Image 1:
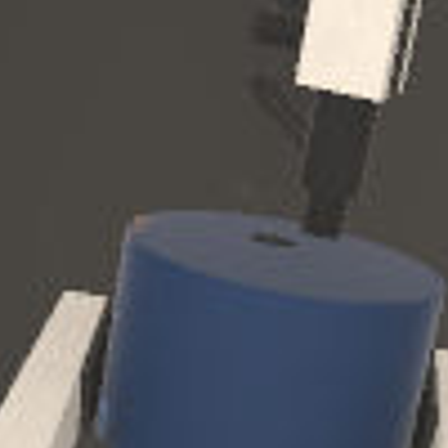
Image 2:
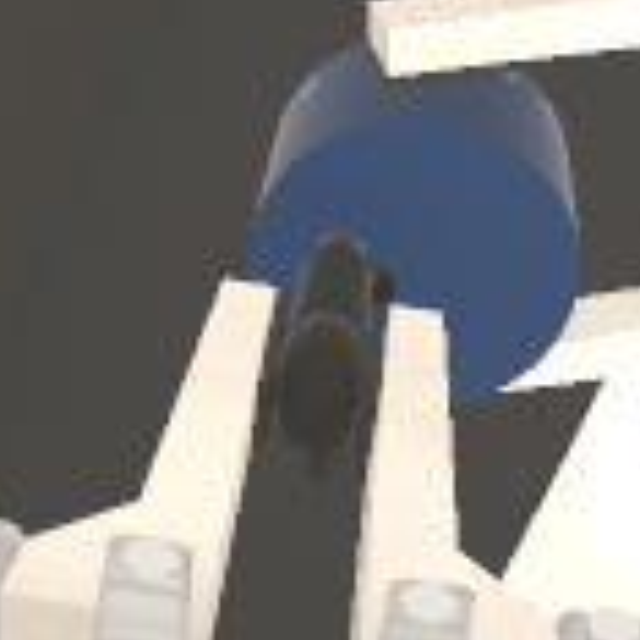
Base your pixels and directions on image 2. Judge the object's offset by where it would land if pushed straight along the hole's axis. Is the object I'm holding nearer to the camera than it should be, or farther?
It's nearer than it should be.
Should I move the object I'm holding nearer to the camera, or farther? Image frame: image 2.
I should move it farther.
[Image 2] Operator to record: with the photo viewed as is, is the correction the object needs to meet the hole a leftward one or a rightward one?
Rightward
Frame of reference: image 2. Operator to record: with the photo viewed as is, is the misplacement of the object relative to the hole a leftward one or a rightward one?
Leftward
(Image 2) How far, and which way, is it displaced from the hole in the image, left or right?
4.0 mm left
